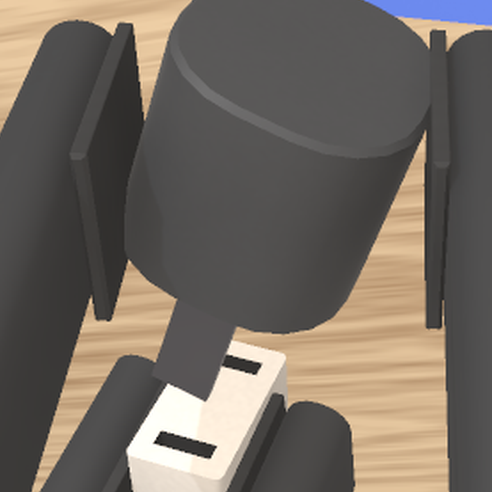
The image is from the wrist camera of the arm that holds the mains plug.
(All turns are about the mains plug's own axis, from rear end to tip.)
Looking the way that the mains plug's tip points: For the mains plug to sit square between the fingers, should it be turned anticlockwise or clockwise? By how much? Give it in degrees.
17° anticlockwise
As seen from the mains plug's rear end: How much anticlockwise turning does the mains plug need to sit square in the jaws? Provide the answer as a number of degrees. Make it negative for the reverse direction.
17
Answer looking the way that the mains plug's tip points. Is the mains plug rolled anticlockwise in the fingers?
No
